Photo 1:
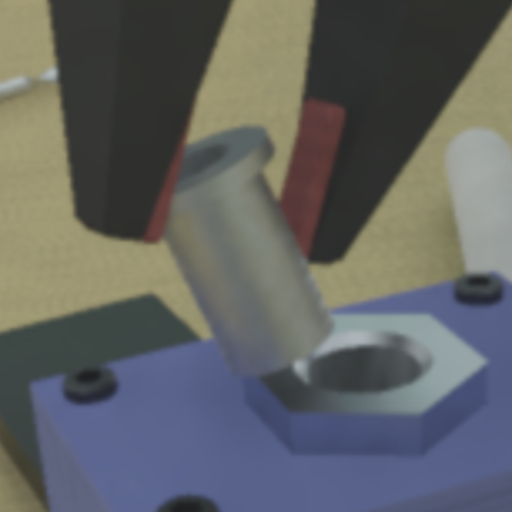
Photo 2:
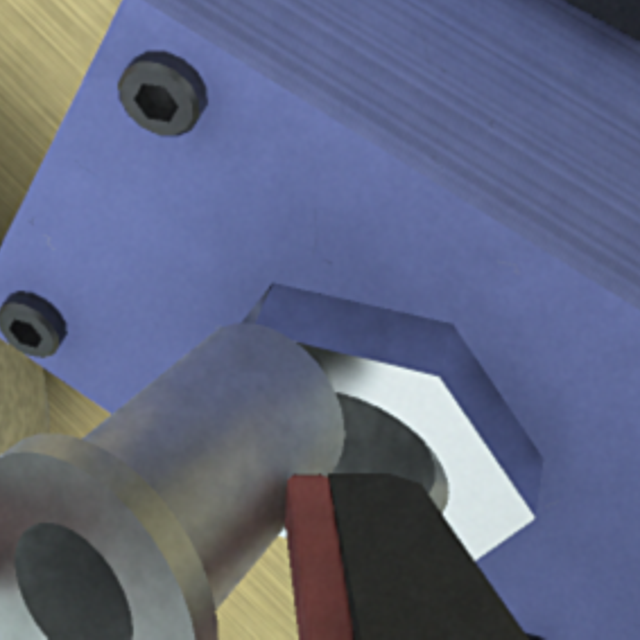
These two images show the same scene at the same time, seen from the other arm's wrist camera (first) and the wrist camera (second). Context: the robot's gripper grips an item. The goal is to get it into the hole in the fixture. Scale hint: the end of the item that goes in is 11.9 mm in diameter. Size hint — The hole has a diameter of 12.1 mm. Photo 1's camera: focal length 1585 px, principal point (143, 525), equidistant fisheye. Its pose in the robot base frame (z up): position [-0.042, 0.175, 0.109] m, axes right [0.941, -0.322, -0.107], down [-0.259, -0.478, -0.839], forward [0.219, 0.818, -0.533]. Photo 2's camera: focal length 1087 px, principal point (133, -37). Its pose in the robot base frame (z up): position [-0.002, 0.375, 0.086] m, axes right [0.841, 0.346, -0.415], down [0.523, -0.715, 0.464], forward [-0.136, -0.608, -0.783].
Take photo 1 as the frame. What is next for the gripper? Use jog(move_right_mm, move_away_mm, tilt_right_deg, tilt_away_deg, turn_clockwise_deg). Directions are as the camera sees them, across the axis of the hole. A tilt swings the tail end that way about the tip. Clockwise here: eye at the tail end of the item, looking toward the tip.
jog(8.3, -0.1, 20, -2, 0)
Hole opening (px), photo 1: (363, 361)
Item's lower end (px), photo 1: (281, 344)
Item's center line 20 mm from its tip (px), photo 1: (198, 175)
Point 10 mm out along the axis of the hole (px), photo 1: (359, 272)
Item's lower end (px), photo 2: (265, 405)
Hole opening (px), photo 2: (347, 463)
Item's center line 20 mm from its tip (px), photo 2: (86, 581)
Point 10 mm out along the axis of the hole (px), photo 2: (306, 590)
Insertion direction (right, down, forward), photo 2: [0.41, -0.46, 0.78]
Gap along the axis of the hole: 2 mm
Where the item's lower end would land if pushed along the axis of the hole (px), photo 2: (275, 379)
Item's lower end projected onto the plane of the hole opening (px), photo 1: (282, 364)
